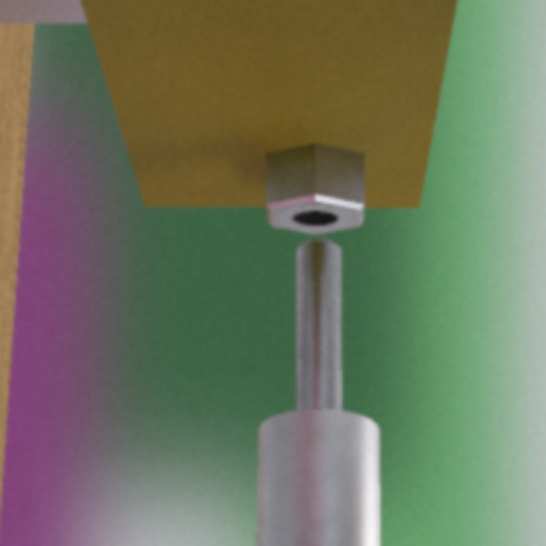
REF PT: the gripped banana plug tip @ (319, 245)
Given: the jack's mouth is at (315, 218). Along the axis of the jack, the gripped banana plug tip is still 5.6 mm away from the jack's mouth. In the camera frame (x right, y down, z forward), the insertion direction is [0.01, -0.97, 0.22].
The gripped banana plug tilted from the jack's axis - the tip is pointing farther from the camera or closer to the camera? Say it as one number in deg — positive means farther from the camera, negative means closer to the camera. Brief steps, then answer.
If it were straight, the gripped banana plug would be seen about 71° from end-on
It's seen about 62° from end-on
Its back end leans 71 - 62 = 9° closer to the camera, so its tip points farther from the camera
Answer: 9

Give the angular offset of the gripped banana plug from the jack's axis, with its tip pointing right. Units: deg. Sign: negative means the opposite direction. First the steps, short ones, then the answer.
Tip at (319, 245)
20 mm back along its center line: (318, 453)
If it were straight, that would be at (317, 463)
The difference has a component of 0.8 px right
At about 11.58 px/mm, that's 0.8 / 11.58 = 0.1 mm
Its back end leans asin(0.1 / 20) = 0° that way
Answer: 0

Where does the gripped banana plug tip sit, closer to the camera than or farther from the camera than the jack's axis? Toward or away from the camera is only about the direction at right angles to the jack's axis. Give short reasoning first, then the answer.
Tip at (319, 245), jack at (315, 218)
Gap along the axis ≈ 5.6 mm
Pushed straight in, it lands at (319, 187)
Its miss has a component of 31.1 px closer to the camera
Scale that way ≈ 3.69 px/mm
Offset = 31.1 / 3.69 = 8.4 mm
Answer: closer

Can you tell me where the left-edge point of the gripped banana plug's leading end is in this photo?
(303, 245)

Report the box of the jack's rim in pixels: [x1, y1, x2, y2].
[292, 210, 338, 225]

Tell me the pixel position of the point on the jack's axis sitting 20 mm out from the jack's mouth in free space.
(314, 421)

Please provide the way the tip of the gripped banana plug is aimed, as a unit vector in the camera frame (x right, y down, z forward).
[0.01, -0.93, 0.38]
